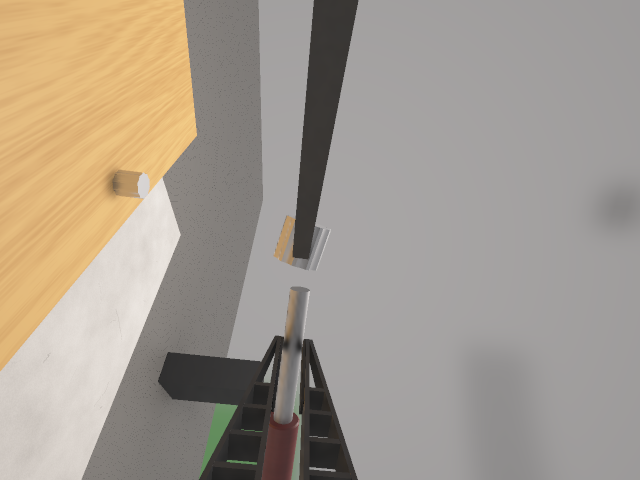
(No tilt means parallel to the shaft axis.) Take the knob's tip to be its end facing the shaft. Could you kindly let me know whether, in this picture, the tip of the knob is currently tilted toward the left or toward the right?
The tip is tilted toward the left.
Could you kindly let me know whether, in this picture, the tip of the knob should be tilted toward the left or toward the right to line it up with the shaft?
The tip should be tilted toward the right.
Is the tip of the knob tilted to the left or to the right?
The tip is tilted to the left.
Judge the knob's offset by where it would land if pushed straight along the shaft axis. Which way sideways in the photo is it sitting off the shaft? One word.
left
